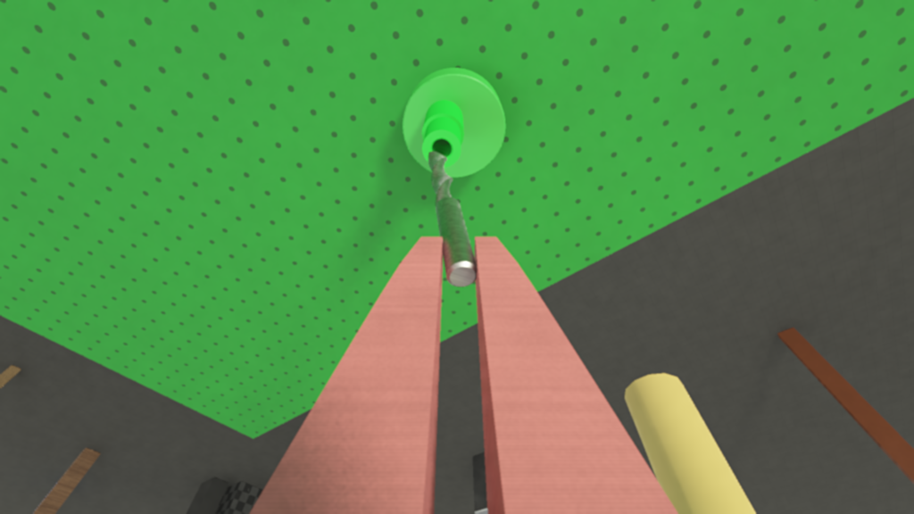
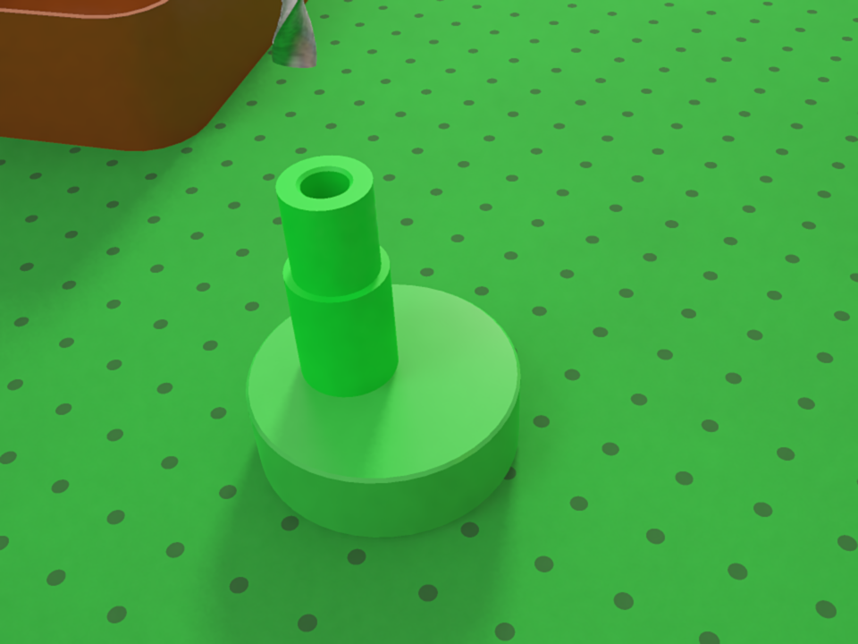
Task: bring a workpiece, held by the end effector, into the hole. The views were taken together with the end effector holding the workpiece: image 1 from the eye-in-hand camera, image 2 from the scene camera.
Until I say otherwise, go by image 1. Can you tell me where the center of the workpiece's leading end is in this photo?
[437, 156]

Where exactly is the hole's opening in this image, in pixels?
[441, 149]

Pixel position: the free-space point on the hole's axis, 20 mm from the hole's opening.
[440, 163]

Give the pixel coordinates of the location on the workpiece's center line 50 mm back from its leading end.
[447, 205]

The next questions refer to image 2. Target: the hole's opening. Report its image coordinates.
[324, 182]

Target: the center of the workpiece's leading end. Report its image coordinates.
[294, 63]

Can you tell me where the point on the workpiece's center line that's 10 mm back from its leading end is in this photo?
[293, 16]

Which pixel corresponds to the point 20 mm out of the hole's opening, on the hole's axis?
[313, 101]

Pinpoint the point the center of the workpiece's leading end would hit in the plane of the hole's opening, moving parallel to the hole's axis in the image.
[310, 170]

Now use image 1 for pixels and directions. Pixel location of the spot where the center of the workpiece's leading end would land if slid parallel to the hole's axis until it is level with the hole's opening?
[438, 138]

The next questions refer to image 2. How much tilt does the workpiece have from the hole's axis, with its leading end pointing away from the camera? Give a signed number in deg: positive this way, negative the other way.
-1.7

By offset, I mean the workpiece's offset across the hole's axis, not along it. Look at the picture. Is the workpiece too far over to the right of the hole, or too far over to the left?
left

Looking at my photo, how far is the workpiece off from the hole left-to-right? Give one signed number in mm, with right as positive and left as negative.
-2.7 mm

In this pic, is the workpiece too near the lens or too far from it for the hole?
Too far

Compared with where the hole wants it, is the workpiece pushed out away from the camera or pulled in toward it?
Pushed out

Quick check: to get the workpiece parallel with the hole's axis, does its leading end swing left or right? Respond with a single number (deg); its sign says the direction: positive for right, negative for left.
6.6

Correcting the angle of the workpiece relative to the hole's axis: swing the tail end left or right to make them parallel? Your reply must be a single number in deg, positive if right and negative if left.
-6.6

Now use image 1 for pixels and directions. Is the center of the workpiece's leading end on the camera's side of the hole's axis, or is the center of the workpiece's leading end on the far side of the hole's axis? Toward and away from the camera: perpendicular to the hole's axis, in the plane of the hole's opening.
Camera's side

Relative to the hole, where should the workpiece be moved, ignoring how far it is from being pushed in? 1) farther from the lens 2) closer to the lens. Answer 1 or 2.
1

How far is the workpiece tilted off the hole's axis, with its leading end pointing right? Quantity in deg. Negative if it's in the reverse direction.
-6.7
